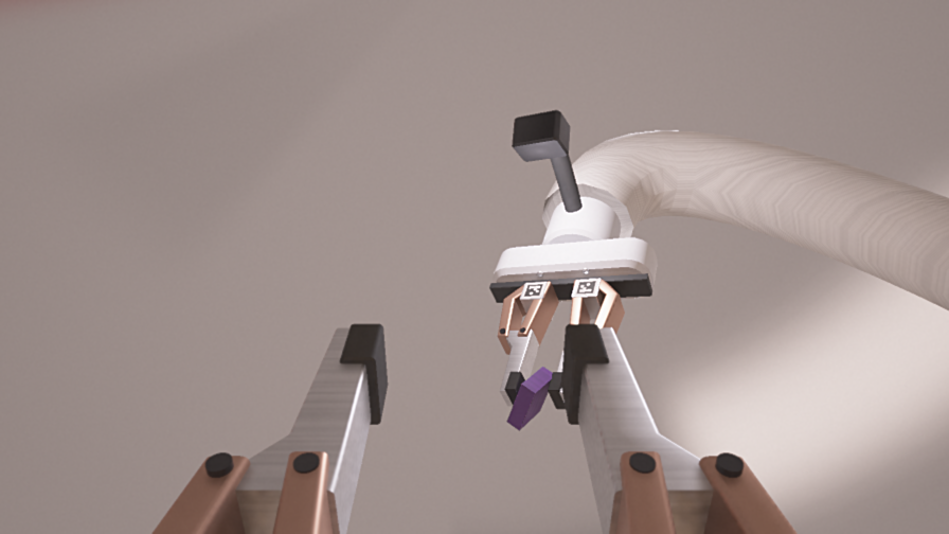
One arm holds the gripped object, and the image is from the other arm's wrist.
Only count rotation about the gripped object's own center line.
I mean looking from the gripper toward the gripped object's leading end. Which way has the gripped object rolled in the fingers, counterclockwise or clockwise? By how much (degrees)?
counterclockwise, 31°
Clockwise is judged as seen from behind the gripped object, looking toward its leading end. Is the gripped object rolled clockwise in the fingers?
no
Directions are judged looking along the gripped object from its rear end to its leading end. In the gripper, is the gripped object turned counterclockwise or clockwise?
counterclockwise
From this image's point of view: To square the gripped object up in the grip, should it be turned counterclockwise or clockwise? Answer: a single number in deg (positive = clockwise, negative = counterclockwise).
-31
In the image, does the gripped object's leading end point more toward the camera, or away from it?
toward
